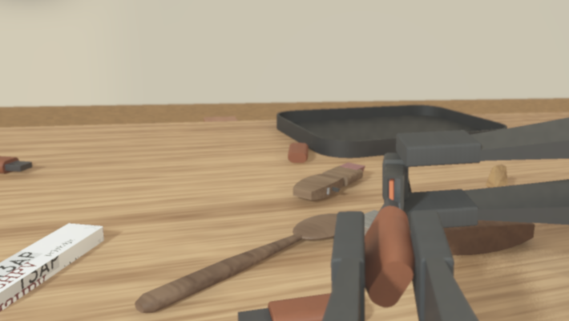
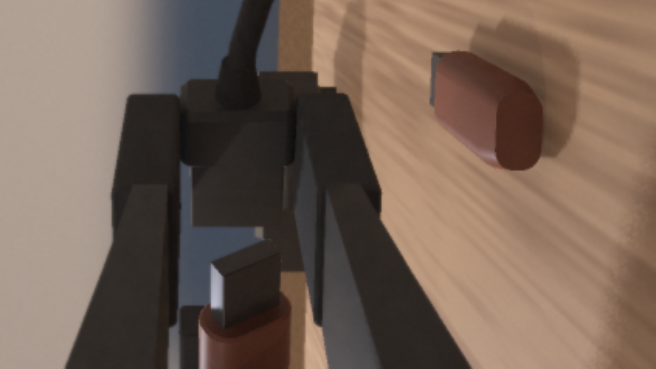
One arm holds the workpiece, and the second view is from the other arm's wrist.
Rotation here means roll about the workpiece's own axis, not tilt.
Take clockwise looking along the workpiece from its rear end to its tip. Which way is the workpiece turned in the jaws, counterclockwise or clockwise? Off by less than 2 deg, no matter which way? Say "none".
Clockwise

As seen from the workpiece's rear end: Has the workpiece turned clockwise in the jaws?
Yes

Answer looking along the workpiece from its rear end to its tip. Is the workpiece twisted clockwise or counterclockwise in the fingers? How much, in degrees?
Clockwise, 30 deg

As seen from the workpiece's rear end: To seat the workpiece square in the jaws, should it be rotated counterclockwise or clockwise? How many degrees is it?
Counterclockwise, 30 deg
